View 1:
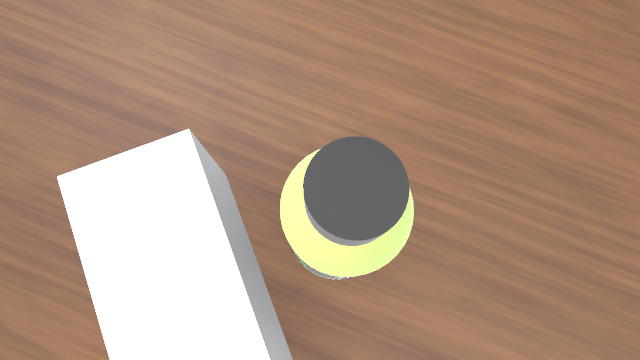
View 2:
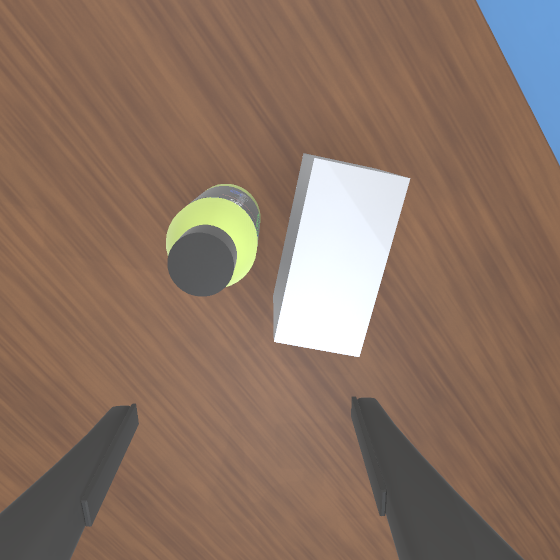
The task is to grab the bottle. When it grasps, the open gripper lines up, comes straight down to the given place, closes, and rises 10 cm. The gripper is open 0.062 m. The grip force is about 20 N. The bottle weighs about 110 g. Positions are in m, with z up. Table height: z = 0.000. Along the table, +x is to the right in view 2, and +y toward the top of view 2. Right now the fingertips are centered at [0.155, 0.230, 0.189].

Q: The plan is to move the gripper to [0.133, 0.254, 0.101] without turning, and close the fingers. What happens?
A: It's held firmly, and lifts cleanly.

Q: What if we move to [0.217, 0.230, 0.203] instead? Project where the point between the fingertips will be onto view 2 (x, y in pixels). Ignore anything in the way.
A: [477, 436]

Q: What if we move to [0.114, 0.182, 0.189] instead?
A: [121, 542]

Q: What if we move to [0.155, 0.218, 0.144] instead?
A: [251, 370]

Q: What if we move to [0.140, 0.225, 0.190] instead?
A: [193, 428]

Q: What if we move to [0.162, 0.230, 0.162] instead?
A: [268, 365]

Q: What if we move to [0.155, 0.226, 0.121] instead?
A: [253, 328]

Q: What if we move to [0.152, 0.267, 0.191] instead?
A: [228, 292]

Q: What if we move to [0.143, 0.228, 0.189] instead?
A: [203, 418]
